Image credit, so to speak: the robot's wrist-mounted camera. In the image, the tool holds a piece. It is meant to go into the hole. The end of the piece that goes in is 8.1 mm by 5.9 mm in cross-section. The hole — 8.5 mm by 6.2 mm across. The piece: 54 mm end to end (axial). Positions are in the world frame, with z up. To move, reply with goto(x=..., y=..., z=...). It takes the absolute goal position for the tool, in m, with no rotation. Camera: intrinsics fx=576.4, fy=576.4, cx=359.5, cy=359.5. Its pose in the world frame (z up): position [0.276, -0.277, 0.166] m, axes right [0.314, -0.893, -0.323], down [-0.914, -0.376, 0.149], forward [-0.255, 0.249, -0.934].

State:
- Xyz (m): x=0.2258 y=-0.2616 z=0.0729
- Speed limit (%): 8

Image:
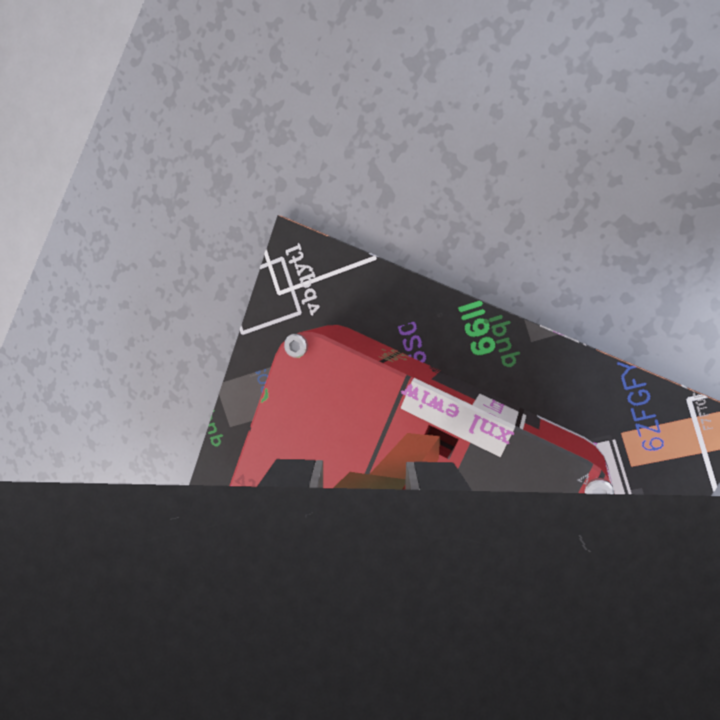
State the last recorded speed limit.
8%
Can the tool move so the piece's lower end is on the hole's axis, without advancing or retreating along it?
goto(x=0.2258, y=-0.2643, z=0.0729)
